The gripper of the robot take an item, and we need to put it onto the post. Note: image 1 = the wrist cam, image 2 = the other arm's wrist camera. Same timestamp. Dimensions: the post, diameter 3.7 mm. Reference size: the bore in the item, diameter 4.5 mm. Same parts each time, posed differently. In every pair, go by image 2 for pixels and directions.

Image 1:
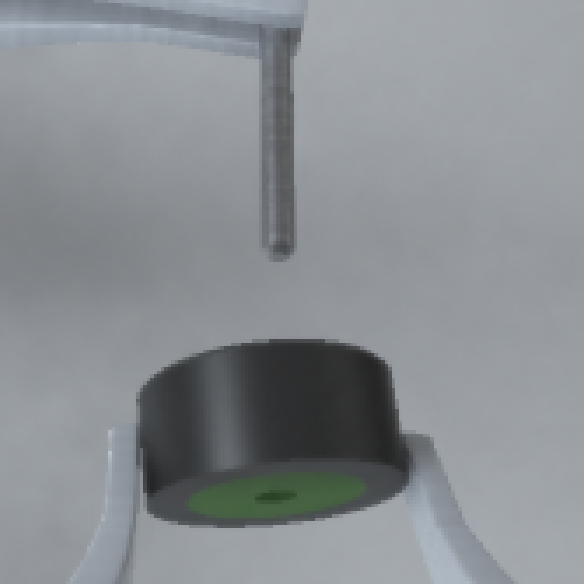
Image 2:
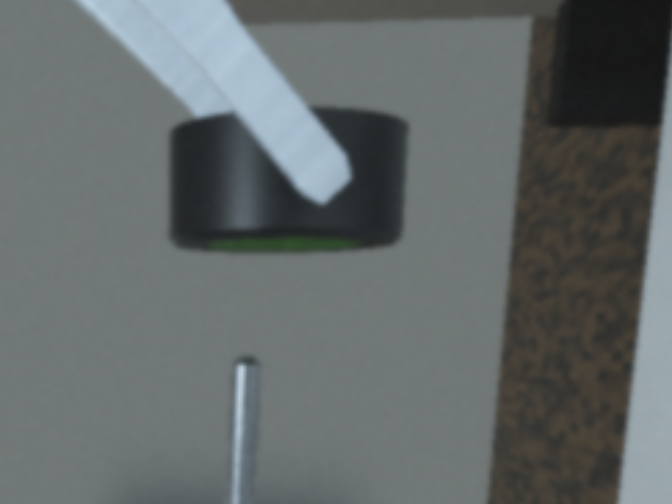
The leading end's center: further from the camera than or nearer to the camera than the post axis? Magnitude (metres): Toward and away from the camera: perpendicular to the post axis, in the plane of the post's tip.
0.0010 m nearer

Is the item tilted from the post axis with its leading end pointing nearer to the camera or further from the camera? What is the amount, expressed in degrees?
6° nearer

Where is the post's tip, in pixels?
(247, 356)

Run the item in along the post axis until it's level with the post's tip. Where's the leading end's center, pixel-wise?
(276, 358)

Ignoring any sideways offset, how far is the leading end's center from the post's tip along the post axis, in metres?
0.0132 m

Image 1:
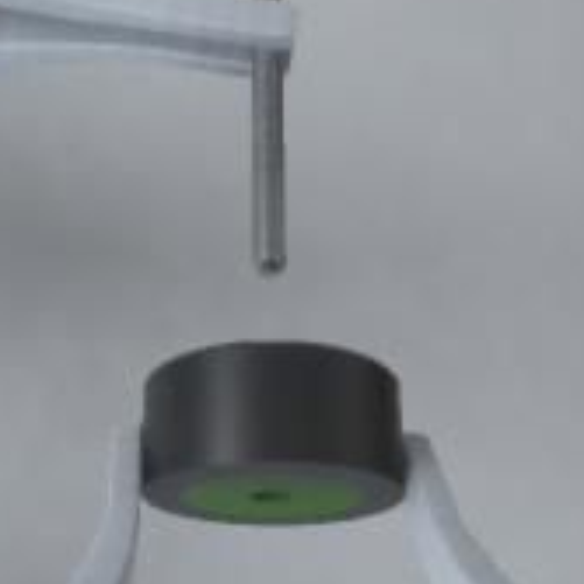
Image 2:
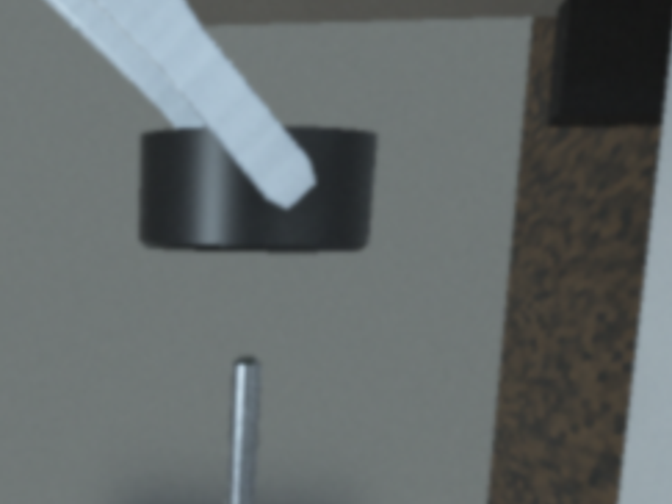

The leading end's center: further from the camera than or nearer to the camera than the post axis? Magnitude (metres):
0.0000 m

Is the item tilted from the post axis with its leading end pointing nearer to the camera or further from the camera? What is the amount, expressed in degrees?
0°

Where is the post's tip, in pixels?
(247, 356)

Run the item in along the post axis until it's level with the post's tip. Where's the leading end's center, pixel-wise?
(247, 356)

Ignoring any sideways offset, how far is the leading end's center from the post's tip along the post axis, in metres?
0.0128 m

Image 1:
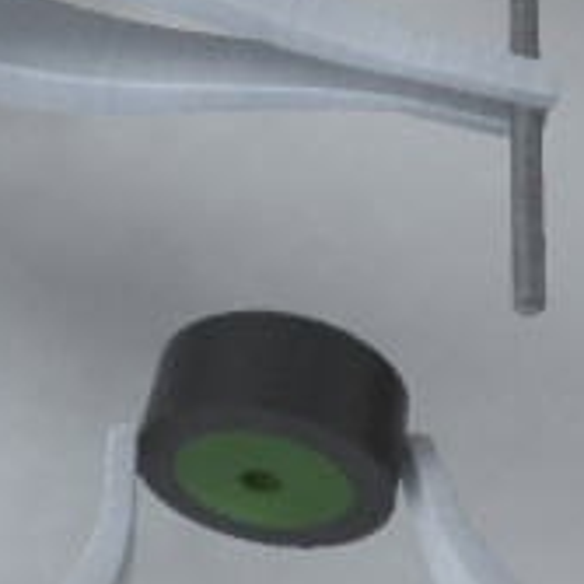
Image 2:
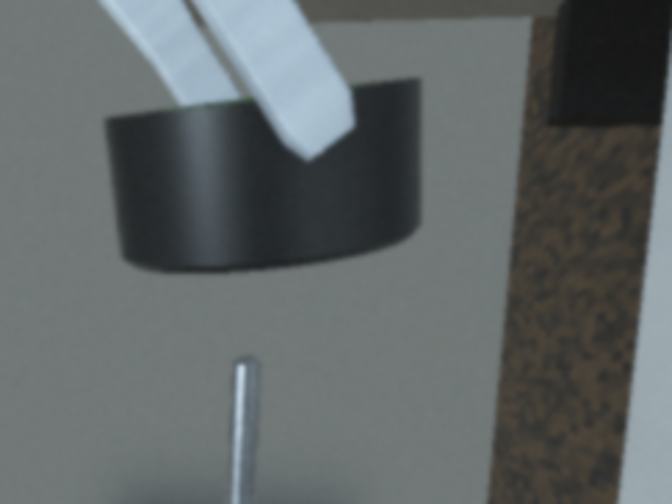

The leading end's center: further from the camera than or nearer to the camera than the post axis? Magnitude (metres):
0.0270 m nearer

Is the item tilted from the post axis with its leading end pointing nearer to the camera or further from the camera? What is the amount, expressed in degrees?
7° further

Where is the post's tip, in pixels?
(247, 356)

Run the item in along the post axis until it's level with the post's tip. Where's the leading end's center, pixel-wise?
(259, 396)

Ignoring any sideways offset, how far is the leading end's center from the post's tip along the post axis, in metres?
0.0138 m

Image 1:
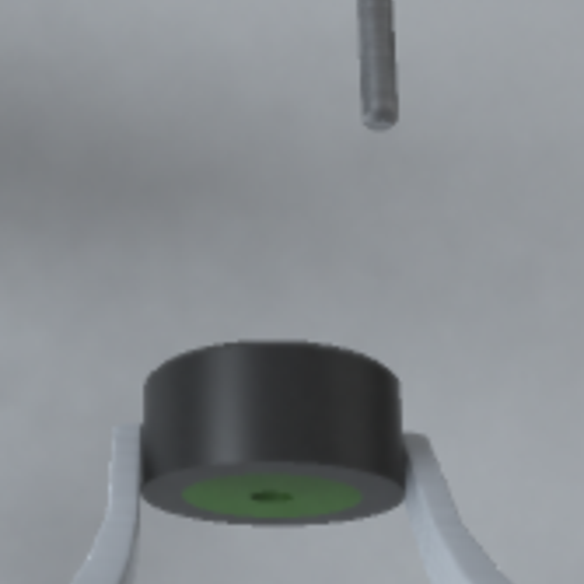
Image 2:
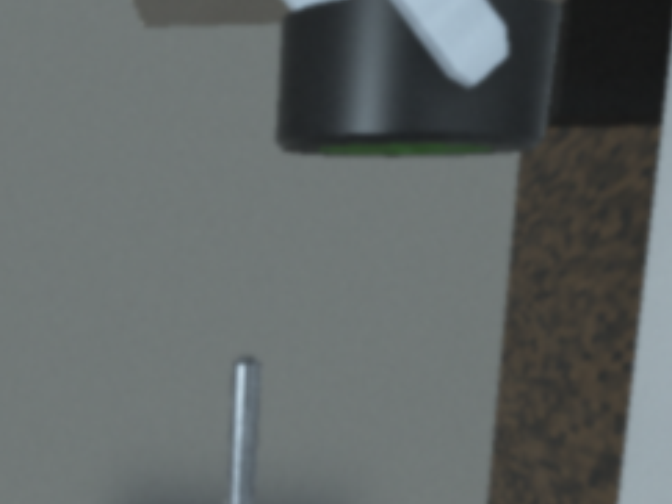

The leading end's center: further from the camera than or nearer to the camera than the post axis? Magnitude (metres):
0.0072 m nearer

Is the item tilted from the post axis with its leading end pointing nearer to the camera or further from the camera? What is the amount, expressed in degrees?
0°

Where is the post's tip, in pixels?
(247, 356)

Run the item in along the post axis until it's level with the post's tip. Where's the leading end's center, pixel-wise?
(384, 370)

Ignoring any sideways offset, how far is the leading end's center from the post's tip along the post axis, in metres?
0.0232 m
